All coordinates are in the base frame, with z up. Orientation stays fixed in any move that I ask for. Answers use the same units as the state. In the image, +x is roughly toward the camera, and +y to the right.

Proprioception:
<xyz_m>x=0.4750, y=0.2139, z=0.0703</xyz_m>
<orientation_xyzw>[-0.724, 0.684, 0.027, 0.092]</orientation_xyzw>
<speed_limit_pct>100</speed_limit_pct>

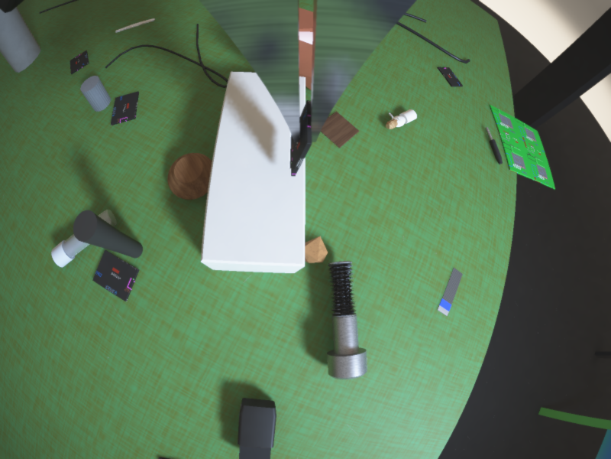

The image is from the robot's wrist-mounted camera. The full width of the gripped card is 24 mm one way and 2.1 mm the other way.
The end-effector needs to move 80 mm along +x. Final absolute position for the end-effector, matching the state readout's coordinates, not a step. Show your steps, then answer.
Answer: Now at x=0.4750, y=0.2139, z=0.0703
Move by x=0.0800, y=0.0000, z=0.0000
x: 0.4750 + 0.0800 = 0.5550
y: 0.2139 + 0.0000 = 0.2139
z: 0.0703 + 0.0000 = 0.0703
So: x=0.5550, y=0.2139, z=0.0703
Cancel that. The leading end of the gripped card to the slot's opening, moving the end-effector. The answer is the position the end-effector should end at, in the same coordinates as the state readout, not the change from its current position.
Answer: x=0.4644, y=0.2140, z=0.0600
